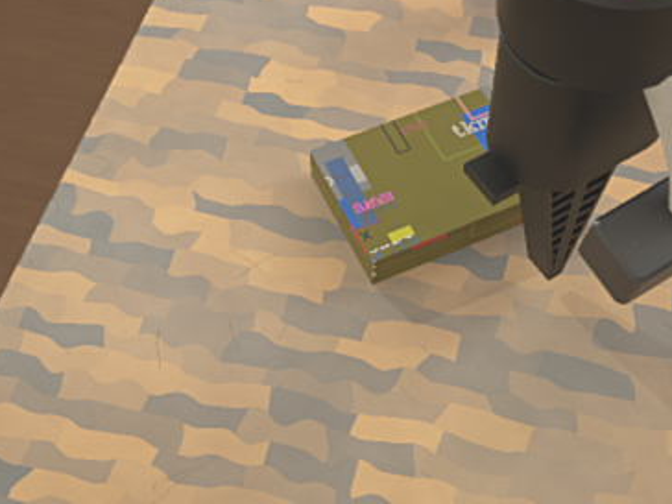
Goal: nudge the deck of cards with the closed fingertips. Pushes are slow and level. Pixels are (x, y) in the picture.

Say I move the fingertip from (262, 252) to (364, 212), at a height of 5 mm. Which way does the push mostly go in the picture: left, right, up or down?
right

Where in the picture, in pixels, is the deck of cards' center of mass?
(433, 180)

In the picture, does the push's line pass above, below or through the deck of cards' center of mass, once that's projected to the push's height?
Through it

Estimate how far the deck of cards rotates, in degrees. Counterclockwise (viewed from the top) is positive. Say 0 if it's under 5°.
0
